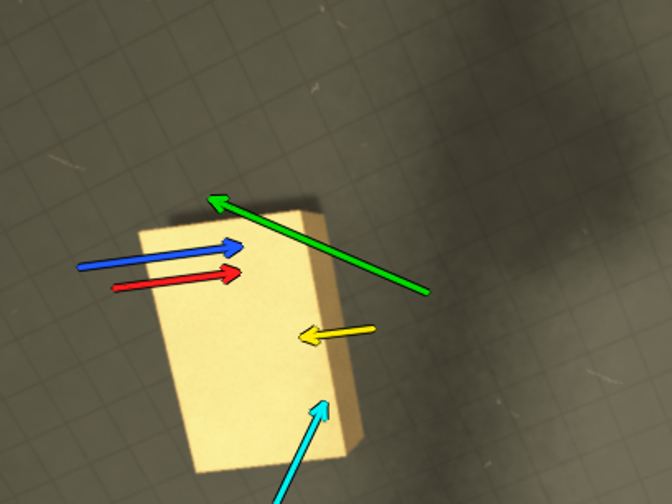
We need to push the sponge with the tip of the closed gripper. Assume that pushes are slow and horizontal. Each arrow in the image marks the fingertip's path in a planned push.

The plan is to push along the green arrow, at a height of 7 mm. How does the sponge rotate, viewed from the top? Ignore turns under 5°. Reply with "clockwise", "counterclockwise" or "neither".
counterclockwise

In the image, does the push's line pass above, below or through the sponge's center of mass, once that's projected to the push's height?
Above it

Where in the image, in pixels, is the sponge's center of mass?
(260, 342)
